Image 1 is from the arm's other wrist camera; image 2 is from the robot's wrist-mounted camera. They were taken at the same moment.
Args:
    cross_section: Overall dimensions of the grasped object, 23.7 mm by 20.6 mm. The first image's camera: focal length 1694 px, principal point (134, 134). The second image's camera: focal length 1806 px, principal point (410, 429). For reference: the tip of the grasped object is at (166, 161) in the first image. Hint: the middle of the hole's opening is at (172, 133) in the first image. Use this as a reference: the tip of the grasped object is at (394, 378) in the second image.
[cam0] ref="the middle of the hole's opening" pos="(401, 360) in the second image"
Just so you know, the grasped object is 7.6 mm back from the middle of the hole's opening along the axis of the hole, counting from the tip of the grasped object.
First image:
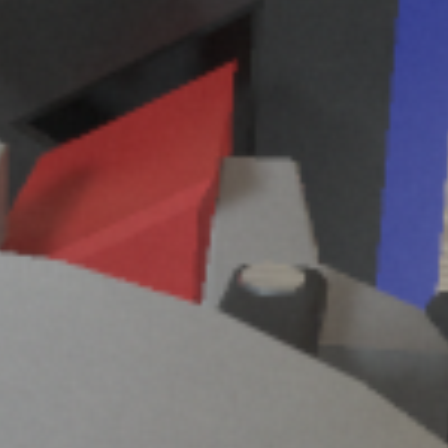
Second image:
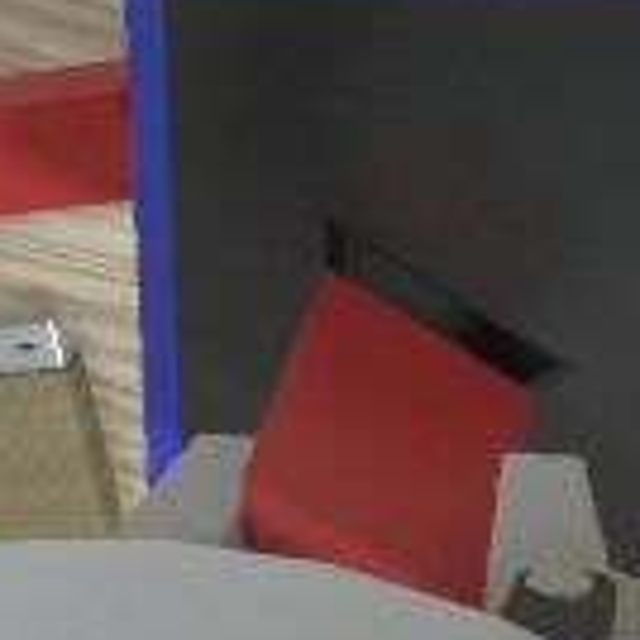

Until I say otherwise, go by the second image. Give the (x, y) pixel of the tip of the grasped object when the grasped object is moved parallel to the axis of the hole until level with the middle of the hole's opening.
(402, 349)

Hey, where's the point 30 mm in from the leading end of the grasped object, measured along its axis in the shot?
(357, 516)

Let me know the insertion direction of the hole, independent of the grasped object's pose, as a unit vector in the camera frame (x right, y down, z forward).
[0.10, -0.42, 0.90]

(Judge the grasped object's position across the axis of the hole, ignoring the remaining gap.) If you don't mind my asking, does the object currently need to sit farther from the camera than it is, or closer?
farther

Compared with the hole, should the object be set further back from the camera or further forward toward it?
Further back

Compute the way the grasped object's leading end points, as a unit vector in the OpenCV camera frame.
[0.10, -0.42, 0.90]

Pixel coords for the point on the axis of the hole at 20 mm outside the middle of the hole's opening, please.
(380, 441)

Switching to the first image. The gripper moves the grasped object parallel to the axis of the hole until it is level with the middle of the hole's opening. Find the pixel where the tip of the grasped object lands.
(171, 144)

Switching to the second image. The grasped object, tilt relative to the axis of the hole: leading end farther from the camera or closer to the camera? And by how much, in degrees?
0°

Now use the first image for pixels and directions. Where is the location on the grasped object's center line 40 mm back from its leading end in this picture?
(132, 281)

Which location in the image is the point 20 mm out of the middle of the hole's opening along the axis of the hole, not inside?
(158, 181)
